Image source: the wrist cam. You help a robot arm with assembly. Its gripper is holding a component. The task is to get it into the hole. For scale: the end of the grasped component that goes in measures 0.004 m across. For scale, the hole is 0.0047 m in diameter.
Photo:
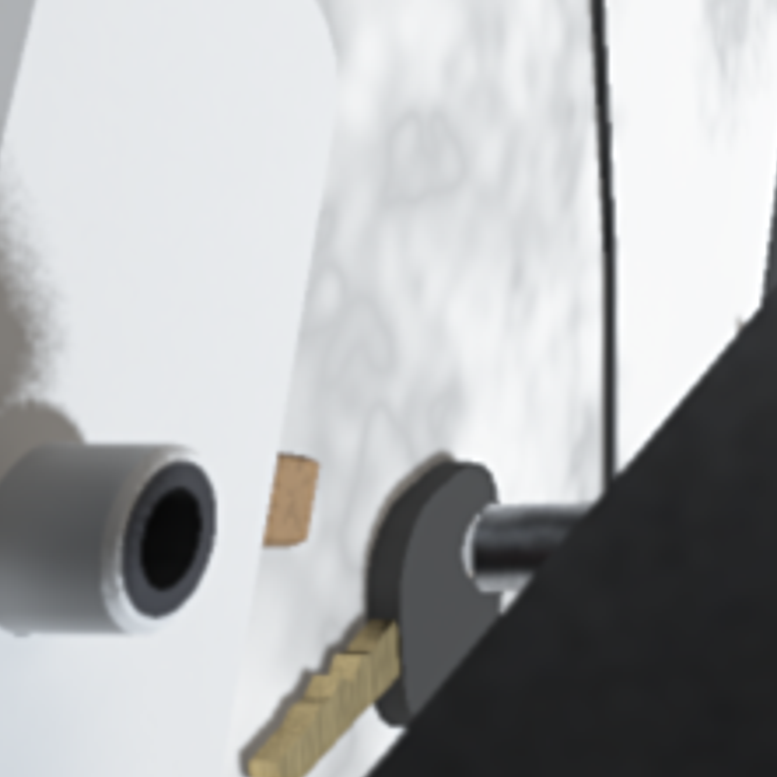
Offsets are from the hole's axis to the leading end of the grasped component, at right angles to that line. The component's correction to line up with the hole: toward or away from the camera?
Toward
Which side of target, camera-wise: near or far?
Far.
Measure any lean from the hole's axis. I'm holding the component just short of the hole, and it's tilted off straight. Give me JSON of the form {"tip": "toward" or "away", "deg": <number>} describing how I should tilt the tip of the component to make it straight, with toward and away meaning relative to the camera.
{"tip": "toward", "deg": 5.2}
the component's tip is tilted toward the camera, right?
no
